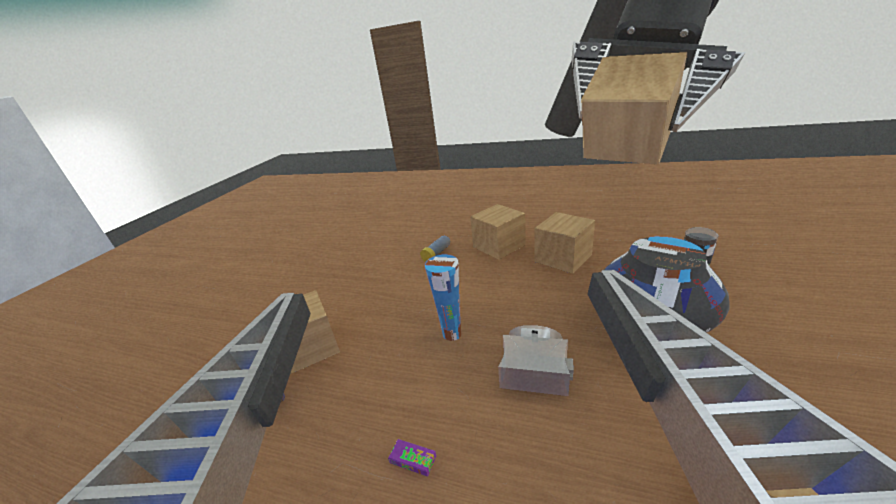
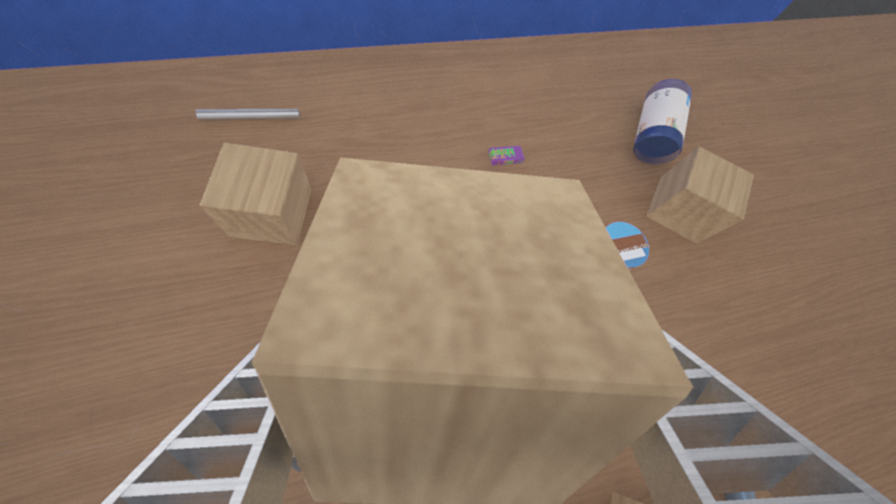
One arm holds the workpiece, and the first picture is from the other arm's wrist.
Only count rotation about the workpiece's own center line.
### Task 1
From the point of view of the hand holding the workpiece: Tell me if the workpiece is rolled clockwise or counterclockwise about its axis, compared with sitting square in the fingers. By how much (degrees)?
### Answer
9.6° clockwise
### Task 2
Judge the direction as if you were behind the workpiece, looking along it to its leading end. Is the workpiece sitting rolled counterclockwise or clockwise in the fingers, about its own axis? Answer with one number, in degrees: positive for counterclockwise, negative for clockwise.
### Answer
-9.6
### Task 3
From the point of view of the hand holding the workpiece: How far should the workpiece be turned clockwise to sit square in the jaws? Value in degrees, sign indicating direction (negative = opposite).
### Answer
-9.6
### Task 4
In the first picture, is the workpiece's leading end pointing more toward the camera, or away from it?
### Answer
toward
